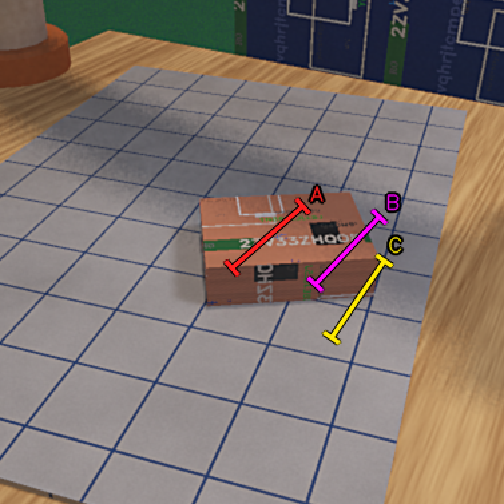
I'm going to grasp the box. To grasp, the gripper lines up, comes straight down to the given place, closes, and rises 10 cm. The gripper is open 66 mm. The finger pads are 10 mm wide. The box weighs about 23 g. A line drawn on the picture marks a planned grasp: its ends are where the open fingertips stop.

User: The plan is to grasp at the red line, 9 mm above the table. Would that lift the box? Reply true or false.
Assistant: false
